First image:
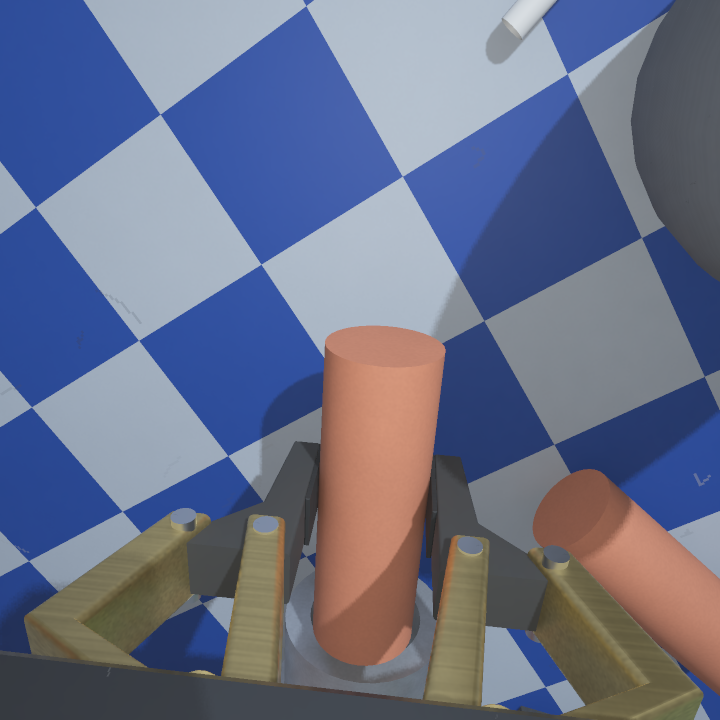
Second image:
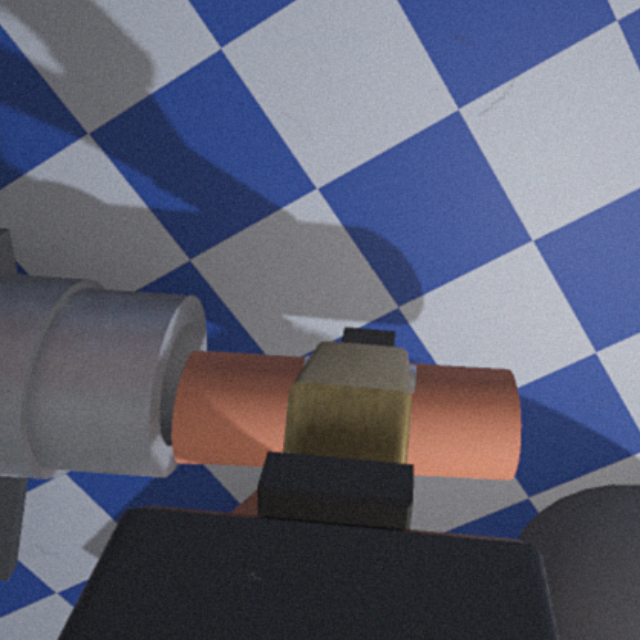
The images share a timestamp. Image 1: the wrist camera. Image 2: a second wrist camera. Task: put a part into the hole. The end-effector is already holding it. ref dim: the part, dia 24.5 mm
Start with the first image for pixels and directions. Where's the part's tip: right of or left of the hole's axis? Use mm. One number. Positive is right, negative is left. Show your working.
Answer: Tip at (362, 625), hole at (365, 614)
Gap along the axis ≈ 4.3 mm
Pushed straight in, it lands at (361, 637)
Its miss has a component of 2.3 px left
Scale that way ≈ 3.9 px/mm
Offset = 2.3 / 3.9 = 0.6 mm
Answer: -0.6
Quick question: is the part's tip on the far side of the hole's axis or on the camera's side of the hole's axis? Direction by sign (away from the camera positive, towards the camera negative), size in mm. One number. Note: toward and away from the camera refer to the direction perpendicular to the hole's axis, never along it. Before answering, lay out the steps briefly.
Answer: The first image: tip at (362, 625), hole at (365, 614)
The second image: tip at (188, 405), hole at (181, 382)
Let g be the gap along the axis, d the offset away from the first image's camera, and s the offset to the right in the first image
s ≈ -0.6 mm
In the first image it looks -2.6 mm out along the axis: 0.71 g + 0.71 d = -2.6
In the second image it looks 2.4 mm out along the axis: 0.96 g + 0.2 d + 0.18 s = 2.4
Solving: g = 4.3 mm, d = -7.9 mm
Answer: -7.9
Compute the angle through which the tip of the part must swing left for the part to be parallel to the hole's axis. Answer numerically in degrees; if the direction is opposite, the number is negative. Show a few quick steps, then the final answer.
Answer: Tip at (362, 625)
50 mm back along its center line: (376, 448)
If it were straight, that would be at (376, 451)
The difference has a component of 0.1 px right
At about 4.62 px/mm, that's 0.1 / 4.62 = 0.0 mm
Its back end leans asin(0.0 / 50) = 0° that way
Answer: 0
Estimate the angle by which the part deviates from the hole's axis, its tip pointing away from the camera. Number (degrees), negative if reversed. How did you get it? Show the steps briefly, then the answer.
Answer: Tip at (362, 625)
50 mm back along its center line: (376, 448)
If it were straight, that would be at (376, 451)
The difference has a component of 3.0 px away from the camera
At about 2.39 px/mm, that's 3.0 / 2.39 = 1.3 mm
Its back end leans asin(1.3 / 50) = 1° that way, so its tip points towards the camera
Answer: -1
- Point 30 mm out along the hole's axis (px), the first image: (373, 520)
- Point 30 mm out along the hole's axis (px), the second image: (305, 392)
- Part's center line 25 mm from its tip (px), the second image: (298, 411)
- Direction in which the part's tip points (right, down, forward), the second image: [-1.00, -0.07, -0.04]
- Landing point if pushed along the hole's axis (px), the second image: (170, 403)
